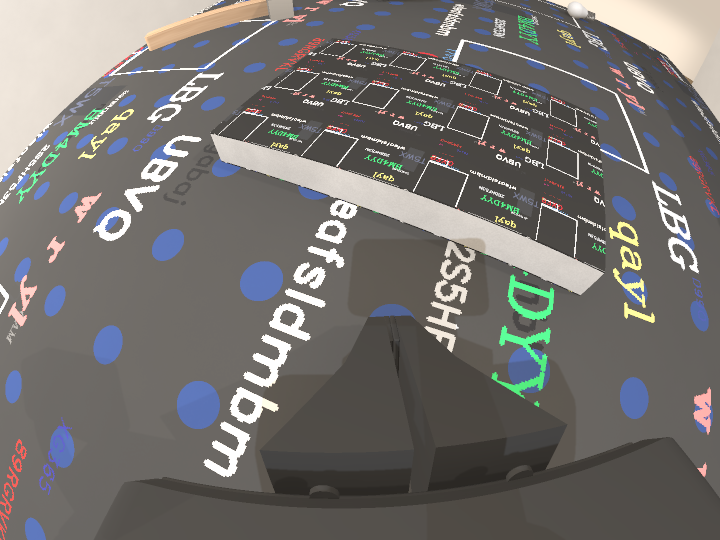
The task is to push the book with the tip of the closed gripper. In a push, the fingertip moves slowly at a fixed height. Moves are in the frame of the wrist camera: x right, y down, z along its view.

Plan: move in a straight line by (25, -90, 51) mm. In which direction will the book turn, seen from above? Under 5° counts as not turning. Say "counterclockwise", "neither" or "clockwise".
neither

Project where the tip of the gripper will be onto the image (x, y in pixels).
(425, 147)

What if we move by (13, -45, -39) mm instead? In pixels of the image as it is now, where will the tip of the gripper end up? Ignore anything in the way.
(453, 186)

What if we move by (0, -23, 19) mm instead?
(385, 271)

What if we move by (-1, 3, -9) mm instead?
(386, 349)
